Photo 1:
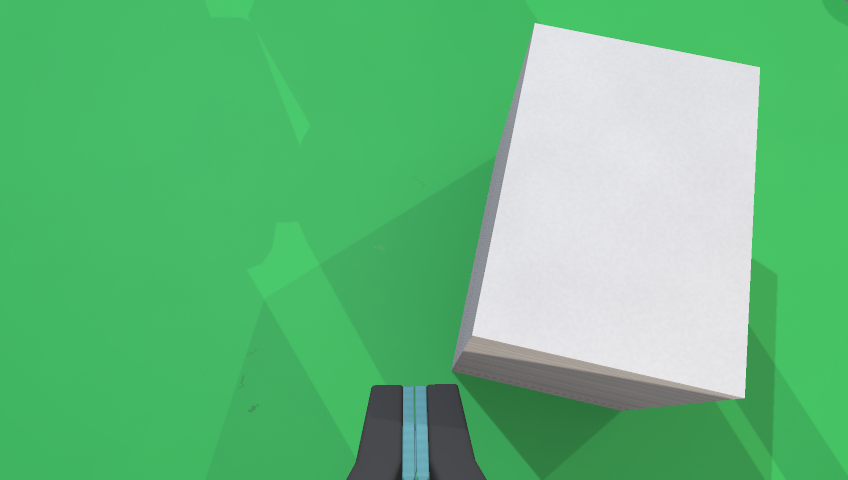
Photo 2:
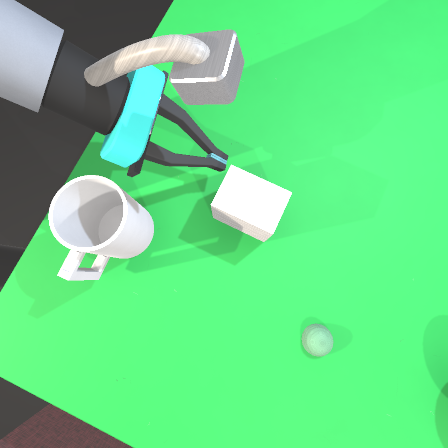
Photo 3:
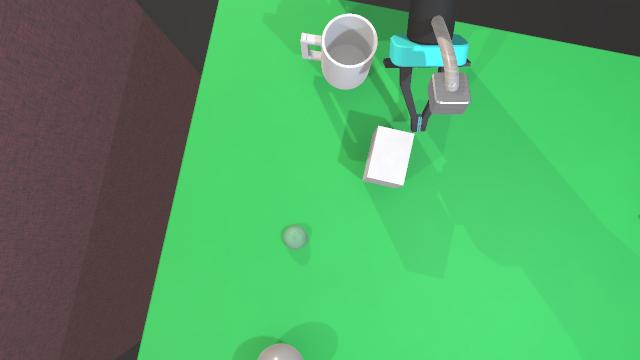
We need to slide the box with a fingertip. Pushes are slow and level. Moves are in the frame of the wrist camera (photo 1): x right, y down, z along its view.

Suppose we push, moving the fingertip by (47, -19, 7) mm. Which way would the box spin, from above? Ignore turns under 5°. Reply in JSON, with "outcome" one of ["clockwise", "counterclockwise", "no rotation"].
{"outcome": "counterclockwise"}

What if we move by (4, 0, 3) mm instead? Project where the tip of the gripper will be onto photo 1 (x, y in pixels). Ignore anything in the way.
(433, 397)

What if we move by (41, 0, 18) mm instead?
(580, 380)
